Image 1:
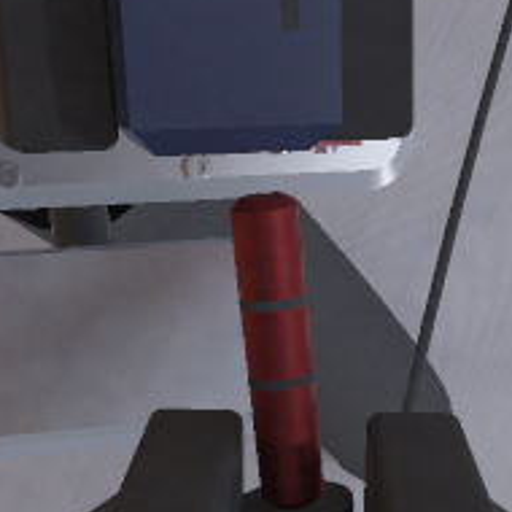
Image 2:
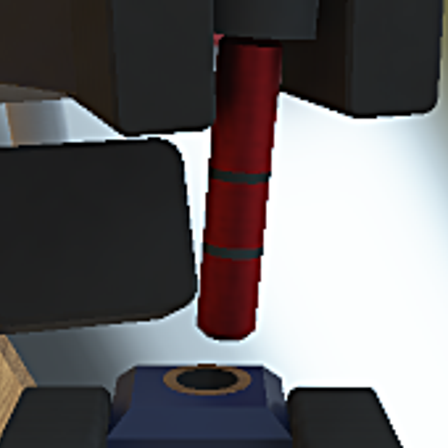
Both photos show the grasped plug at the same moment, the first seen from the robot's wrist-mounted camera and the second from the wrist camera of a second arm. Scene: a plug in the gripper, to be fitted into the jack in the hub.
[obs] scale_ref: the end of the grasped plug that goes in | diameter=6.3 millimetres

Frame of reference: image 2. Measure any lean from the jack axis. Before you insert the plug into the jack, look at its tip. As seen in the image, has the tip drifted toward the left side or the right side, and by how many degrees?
The left side, 4 degrees
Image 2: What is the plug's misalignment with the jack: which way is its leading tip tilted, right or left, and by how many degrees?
Left, 4 degrees
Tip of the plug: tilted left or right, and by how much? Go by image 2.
Left by 4°
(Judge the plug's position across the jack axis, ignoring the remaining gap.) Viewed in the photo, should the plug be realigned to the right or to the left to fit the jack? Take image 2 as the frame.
Left
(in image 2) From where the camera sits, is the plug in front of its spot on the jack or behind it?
behind
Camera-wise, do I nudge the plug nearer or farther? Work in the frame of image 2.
nearer
